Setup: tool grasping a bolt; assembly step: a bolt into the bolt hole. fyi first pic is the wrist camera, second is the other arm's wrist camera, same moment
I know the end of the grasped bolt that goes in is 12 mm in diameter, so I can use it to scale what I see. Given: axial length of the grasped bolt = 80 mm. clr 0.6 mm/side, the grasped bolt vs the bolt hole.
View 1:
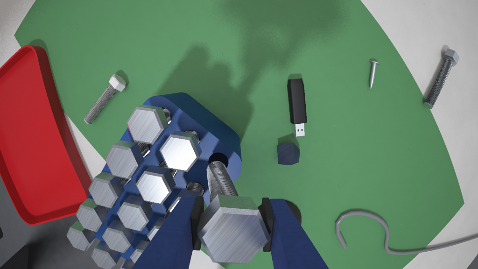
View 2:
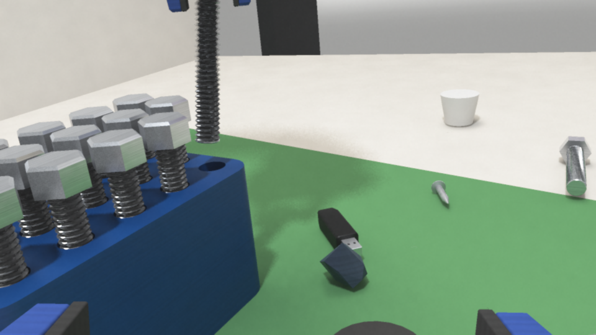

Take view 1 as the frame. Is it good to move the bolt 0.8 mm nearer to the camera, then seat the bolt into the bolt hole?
No. Tilt the bolt's back end 7° to the left and 7° further from the camera, pivoting on its tip. Then make that move, and push it straight in.
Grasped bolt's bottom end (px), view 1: [216, 170]
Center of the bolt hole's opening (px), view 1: [218, 162]
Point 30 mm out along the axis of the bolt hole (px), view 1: [214, 179]
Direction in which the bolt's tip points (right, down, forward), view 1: [-0.16, -0.10, 0.98]
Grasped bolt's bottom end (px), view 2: [207, 141]
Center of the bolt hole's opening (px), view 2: [212, 166]
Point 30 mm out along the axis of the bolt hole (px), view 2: [202, 106]
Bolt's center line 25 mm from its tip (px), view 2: [207, 88]
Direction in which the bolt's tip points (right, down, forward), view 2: [-0.04, 0.97, 0.25]
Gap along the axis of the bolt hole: 13.1 mm
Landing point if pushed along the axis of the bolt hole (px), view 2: [211, 166]
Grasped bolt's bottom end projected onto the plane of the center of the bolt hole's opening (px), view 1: [218, 163]
